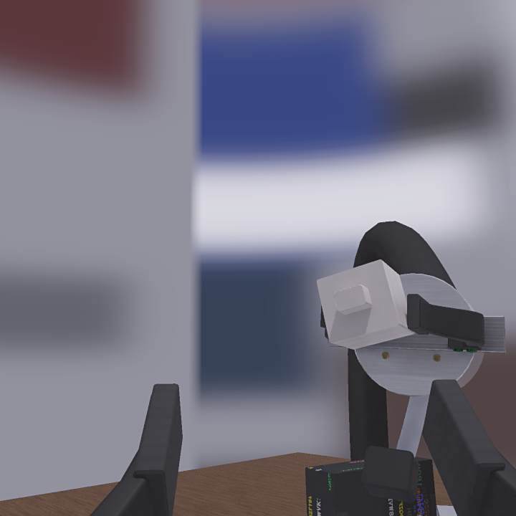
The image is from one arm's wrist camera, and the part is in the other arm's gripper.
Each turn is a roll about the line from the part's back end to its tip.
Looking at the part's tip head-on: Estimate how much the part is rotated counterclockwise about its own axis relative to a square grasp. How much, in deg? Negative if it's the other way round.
16
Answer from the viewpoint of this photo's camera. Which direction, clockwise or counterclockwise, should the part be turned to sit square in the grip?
Clockwise
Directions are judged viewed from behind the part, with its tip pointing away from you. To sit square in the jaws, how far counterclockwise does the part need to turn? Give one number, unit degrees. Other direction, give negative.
16
